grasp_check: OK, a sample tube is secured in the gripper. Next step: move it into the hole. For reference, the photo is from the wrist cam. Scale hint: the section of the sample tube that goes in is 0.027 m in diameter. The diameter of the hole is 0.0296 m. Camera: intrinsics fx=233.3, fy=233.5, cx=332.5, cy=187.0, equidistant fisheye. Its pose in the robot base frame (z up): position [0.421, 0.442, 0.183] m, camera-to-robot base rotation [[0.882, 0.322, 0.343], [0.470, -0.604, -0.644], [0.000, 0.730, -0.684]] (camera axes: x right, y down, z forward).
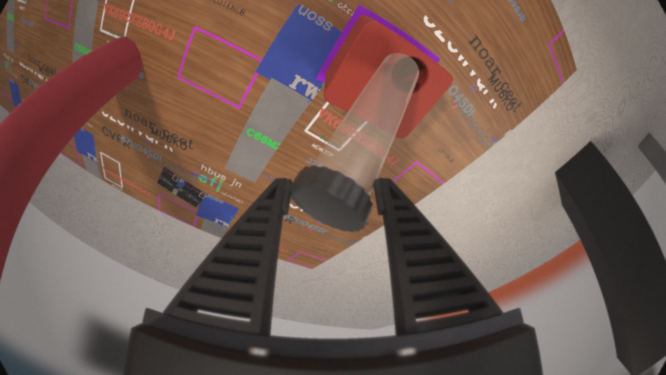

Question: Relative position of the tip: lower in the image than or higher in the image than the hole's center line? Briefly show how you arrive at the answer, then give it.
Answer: Tip at (400,69), hole at (410,75)
Gap along the axis ≈ 10.8 mm
Pushed straight in, it lands at (396,65)
Its miss has a component of 8.9 px up in the image
Scale that way ≈ 1.21 px/mm
Offset = 8.9 / 1.21 = 7.4 mm
Answer: Higher

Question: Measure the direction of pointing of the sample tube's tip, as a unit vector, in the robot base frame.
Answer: [0.28, 0.39, -0.88]

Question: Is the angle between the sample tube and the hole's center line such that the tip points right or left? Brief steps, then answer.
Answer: Tip at (400,69)
50 mm back along its center line: (379,108)
If it were straight, that would be at (423,99)
The difference has a component of 38.0 px left
At about 1.76 px/mm, that's 38.0 / 1.76 = 21.6 mm
Its rear end leans asin(21.6 / 50) = 26° that way, so its tip points right
Answer: Right

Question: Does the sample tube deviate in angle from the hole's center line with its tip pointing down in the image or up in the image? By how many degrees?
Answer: 12° up

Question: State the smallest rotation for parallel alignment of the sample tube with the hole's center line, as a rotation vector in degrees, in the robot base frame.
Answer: [-23, 17, 0]

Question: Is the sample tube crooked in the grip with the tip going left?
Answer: No
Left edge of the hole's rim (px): (391,73)
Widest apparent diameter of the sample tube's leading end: 34 px
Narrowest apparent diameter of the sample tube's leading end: 28 px
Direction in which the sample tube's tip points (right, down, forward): [0.43, -0.78, 0.45]
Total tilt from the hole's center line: 29°
